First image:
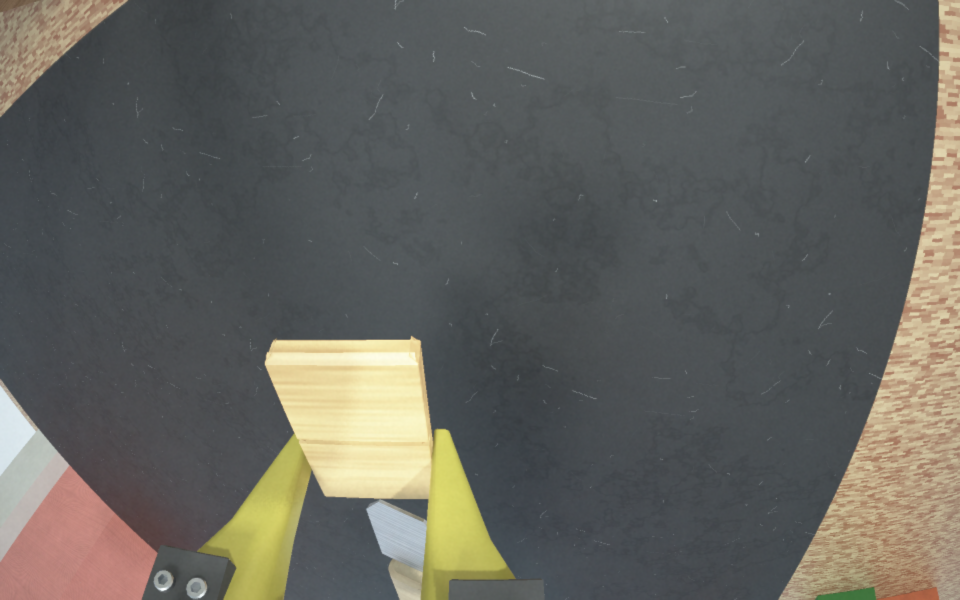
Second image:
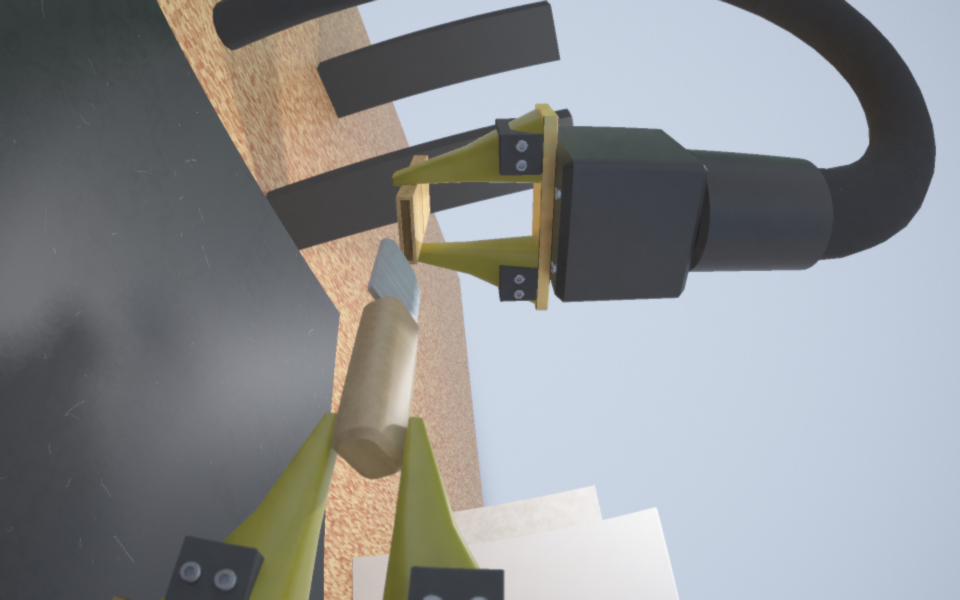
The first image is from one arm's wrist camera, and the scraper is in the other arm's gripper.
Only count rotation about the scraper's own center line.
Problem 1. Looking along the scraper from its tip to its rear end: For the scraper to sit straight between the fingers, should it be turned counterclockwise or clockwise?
counterclockwise

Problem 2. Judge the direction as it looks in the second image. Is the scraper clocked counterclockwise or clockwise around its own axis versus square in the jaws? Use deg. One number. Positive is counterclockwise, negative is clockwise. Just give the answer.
26.0
